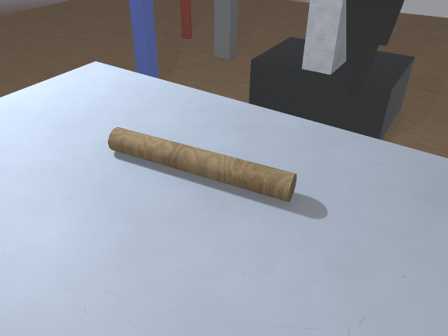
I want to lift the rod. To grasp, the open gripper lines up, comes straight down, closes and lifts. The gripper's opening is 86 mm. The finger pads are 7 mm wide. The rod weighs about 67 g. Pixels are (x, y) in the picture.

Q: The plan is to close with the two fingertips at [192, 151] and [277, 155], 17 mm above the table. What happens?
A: A finger hits the rod on the way in.
